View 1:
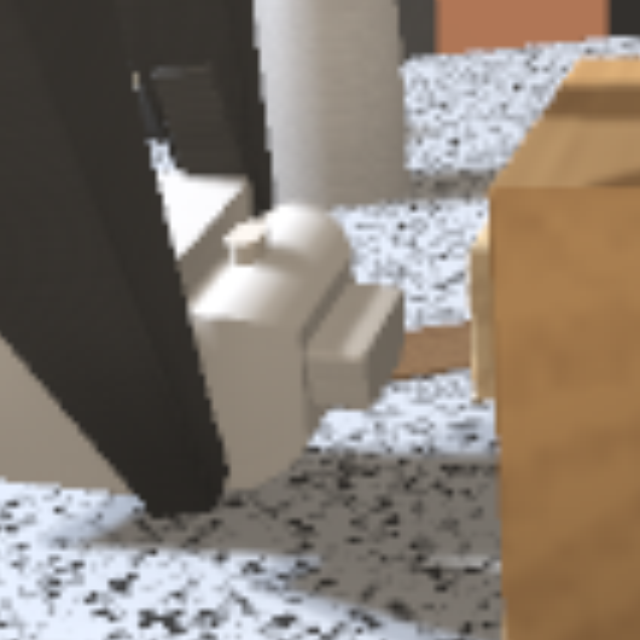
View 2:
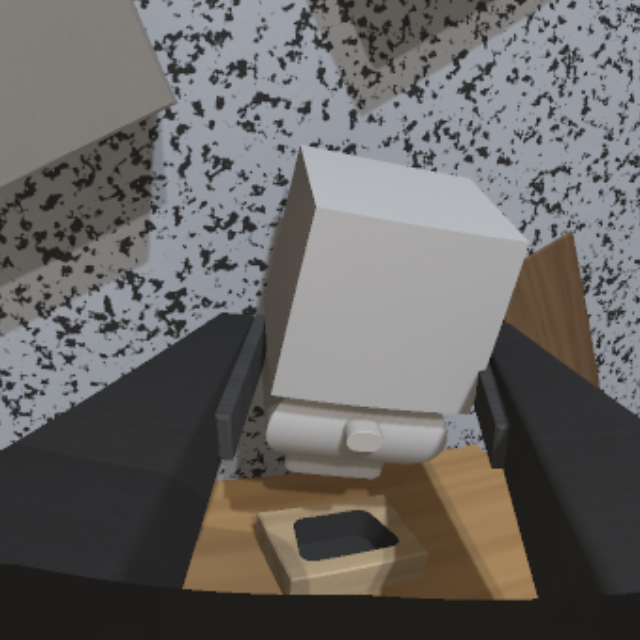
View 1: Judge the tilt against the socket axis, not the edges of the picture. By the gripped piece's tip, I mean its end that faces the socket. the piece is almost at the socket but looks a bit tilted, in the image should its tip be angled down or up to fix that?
its tip should be angled up.
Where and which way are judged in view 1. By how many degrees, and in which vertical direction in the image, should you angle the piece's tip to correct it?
6.4° up
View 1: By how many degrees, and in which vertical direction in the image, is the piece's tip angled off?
6.4° down
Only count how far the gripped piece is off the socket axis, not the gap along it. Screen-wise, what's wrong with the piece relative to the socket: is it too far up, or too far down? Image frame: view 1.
It's too far down on the screen.
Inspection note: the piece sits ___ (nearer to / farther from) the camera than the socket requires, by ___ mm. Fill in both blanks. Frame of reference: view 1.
Farther from, 2 mm
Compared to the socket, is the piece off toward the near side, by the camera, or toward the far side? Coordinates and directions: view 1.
Toward the far side, 2 mm.
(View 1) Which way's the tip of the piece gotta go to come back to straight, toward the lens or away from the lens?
Away
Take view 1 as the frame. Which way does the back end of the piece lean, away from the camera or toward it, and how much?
Away from the camera, 3.0 degrees.
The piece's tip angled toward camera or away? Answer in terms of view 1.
toward
